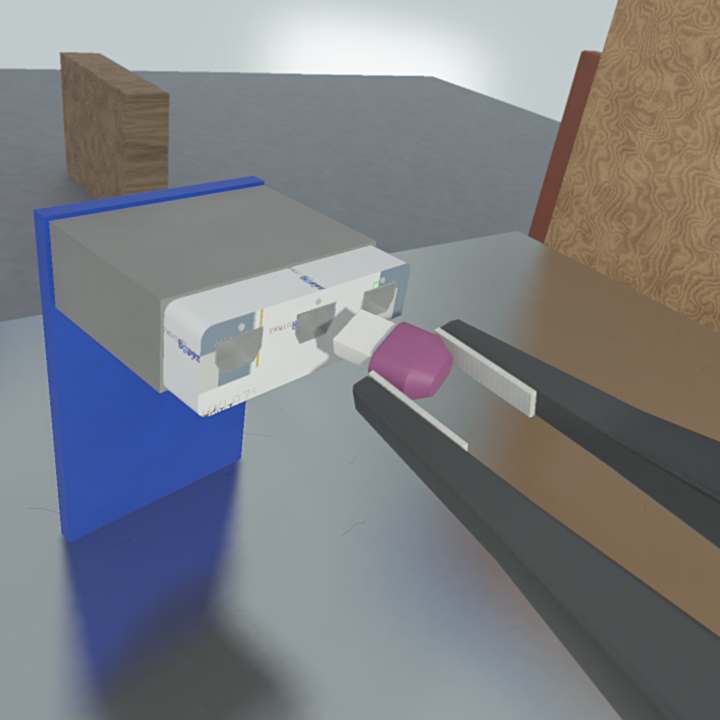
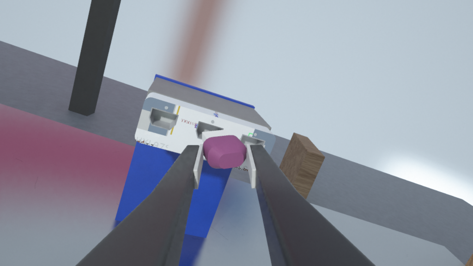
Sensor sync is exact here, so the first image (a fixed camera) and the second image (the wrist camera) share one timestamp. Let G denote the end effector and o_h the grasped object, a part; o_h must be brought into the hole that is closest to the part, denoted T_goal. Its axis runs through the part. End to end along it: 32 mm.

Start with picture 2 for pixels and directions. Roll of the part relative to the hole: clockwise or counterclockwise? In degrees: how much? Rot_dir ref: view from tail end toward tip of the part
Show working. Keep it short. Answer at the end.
Across its tip, its midline runs from x=202, y=139 to x=225, y=136
Matched to the hole, that would run from x=202, y=135 to x=225, y=140
So it's rolled about 19° counterclockwise
So: Counterclockwise, 19°

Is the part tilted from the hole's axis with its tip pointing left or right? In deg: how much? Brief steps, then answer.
Tip at x=214, y=137
30 mm back along its center line: x=230, y=159
If it were straight, that would be at x=219, y=156
The difference has a component of 9.9 px right
At about 1.97 px/mm, that's 9.9 / 1.97 = 5.0 mm
Its tail end leans asin(5.0 / 30) = 10° that way, so its tip points left
So: Left, 10°

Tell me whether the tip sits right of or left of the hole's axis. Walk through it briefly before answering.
Tip at x=214, y=137, hole at x=208, y=132
Gap along the axis ≈ 11.5 mm
Pushed straight in, it lands at x=212, y=132
Its miss has a component of 3.8 px right
Scale that way ≈ 1.59 px/mm
Offset = 3.8 / 1.59 = 2.4 mm
So: Right

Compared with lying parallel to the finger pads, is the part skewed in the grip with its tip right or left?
Left

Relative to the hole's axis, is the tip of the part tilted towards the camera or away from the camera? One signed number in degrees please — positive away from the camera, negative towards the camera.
-6
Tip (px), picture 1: x=347, y=334
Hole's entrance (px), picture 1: x=315, y=323
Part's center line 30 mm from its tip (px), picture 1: x=436, y=374
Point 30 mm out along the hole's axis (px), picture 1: x=388, y=368
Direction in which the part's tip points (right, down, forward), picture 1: [-0.84, -0.38, 0.38]
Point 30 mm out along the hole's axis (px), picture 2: x=212, y=149
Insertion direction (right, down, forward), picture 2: [-0.16, -0.32, 0.93]
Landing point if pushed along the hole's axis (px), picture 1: x=320, y=318
